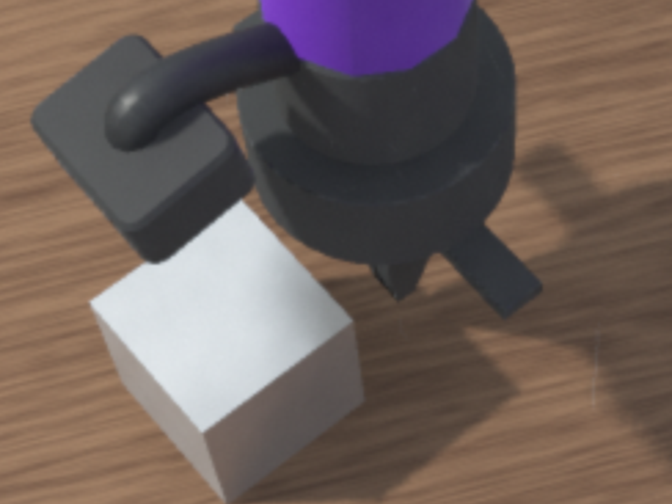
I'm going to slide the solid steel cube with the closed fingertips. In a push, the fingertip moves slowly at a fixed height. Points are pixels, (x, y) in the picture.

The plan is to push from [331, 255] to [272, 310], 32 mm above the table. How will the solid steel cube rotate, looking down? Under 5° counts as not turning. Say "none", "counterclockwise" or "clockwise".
none
